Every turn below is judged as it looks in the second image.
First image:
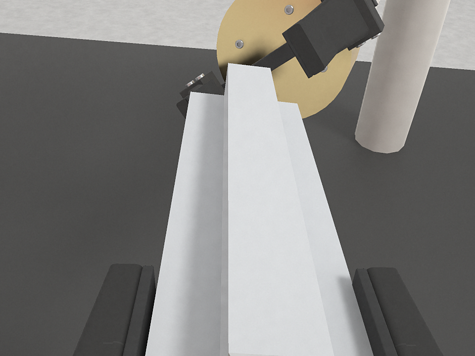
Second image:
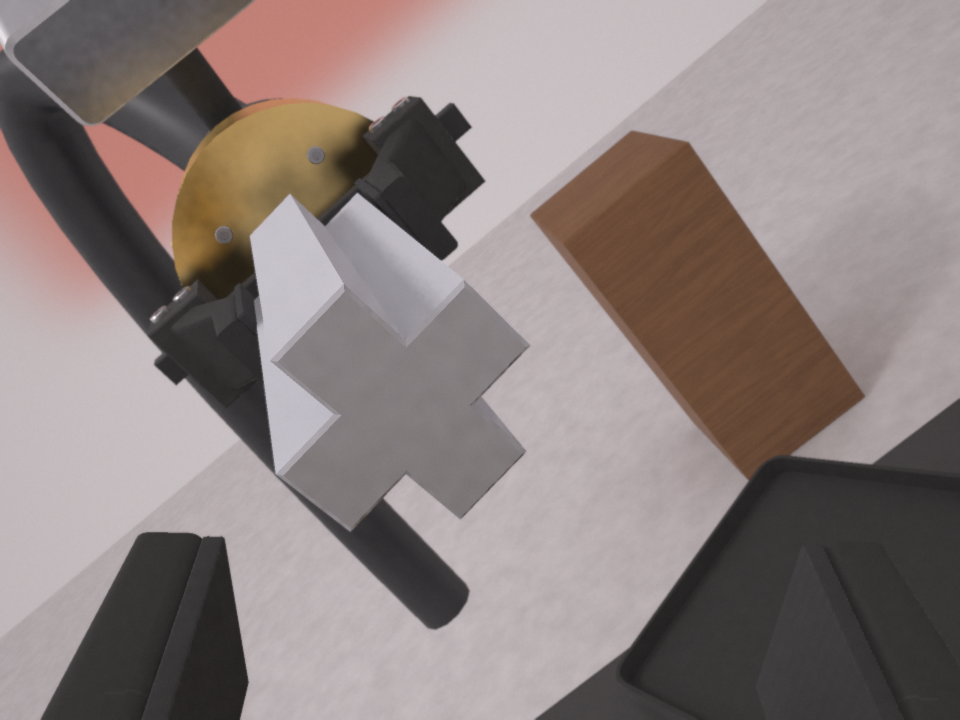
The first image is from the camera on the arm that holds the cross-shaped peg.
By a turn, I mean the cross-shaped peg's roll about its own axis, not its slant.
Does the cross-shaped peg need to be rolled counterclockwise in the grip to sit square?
no
